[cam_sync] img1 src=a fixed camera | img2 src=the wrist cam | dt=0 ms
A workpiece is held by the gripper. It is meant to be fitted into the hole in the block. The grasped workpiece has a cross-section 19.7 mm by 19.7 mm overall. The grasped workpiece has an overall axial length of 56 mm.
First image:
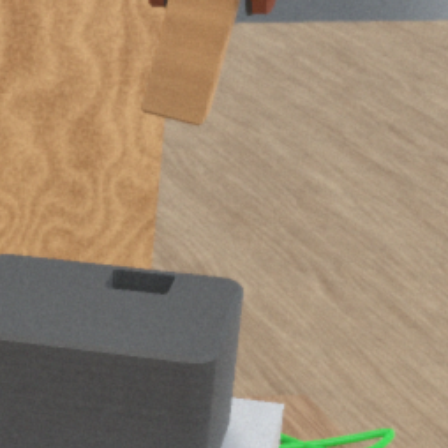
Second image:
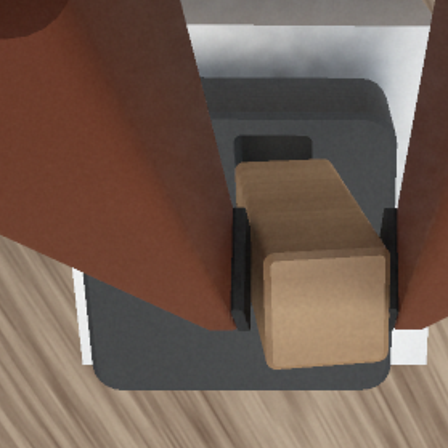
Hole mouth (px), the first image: (140, 281)
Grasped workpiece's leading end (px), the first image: (174, 113)
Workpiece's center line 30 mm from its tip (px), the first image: (199, 18)
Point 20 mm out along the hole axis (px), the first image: (145, 221)
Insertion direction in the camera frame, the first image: [-0.01, 0.92, 0.38]
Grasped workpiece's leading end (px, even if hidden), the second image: (284, 205)
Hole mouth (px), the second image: (273, 173)
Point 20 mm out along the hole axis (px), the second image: (269, 197)
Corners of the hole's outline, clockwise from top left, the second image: (233, 135), (312, 135), (313, 210), (236, 210)
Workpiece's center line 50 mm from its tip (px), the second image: (322, 297)
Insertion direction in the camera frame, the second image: [-0.03, -0.40, 0.92]
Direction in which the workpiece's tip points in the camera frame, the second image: [-0.19, -0.38, 0.91]
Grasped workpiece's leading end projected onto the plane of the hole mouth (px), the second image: (292, 141)
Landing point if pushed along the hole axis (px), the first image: (159, 275)

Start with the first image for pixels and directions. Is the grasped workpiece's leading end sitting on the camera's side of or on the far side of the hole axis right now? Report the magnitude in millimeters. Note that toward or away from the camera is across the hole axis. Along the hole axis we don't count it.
Far side, 8 mm

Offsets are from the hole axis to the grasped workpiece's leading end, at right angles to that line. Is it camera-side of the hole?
No.

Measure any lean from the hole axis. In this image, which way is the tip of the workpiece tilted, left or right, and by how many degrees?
Left, 9.4 degrees

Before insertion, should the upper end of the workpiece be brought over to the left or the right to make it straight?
left
